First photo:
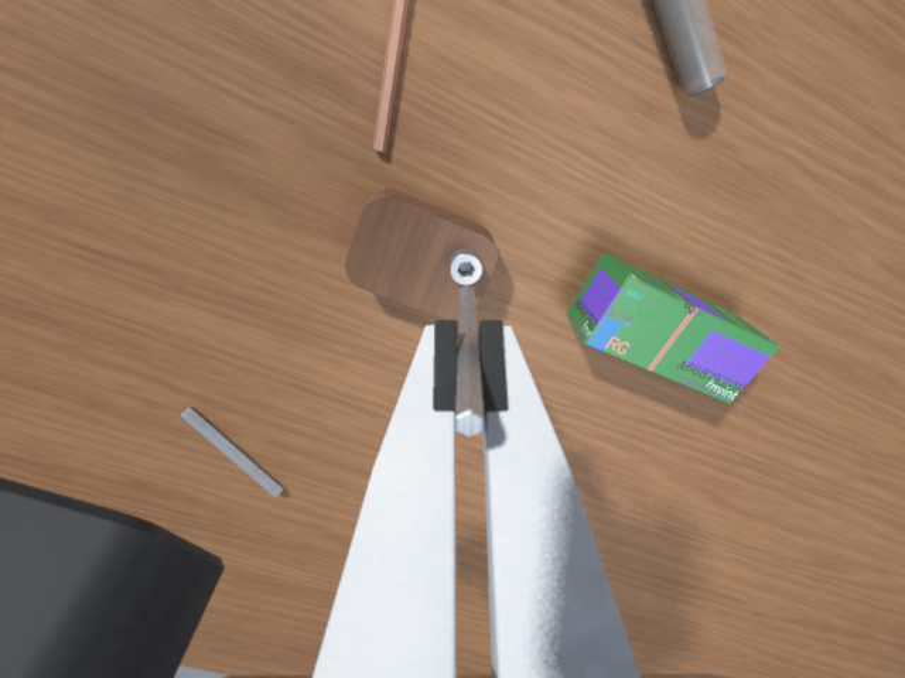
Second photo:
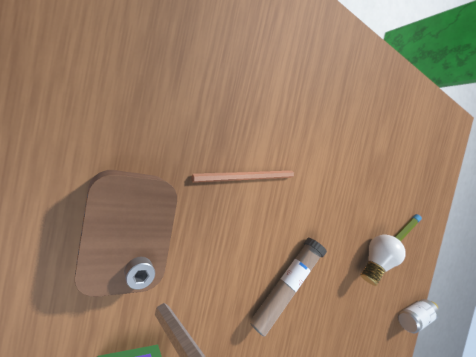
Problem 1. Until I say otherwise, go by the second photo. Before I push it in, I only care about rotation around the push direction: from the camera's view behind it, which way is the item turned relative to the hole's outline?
Counterclockwise
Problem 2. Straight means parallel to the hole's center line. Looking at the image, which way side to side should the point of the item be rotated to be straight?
Right
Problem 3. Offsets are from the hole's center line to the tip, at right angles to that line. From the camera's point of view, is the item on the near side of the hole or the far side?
The near side.
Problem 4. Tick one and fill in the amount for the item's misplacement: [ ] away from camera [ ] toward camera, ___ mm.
Toward camera, 1.3 mm
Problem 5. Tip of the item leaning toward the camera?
No
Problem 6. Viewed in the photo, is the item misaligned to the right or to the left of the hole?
Right
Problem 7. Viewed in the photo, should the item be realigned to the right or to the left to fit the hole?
Left
